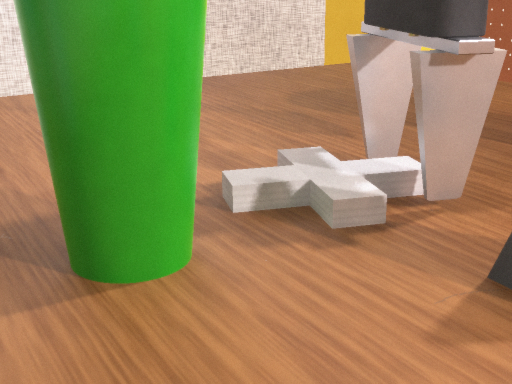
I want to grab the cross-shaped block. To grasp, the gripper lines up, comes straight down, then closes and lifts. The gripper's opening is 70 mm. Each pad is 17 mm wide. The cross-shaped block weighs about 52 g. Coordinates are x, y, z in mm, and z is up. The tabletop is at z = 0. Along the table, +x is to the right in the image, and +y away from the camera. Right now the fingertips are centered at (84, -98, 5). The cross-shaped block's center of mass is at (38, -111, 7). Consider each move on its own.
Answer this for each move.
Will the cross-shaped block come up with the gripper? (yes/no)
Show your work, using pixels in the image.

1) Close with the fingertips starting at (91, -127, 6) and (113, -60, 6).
Open fingertips: (436, 192) and (445, 155)
Their height above the table: 6 mm
Way in: clear.
The fingers overlap it by 8 mm from their tips.
They only catch its edge, so the first finger pushes it aside.
Answer: no

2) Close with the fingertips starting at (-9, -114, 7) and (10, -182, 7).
Open fingertips: (232, 185) and (272, 235)
Their height above the table: 7 mm
Way in: a finger hits the cross-shaped block at (222, 172).
Answer: no

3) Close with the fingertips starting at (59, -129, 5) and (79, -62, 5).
Open fingertips: (371, 197) and (388, 159)
Their height above the table: 5 mm
Way in: a finger hits the cross-shaped block at (368, 182).
Answer: no
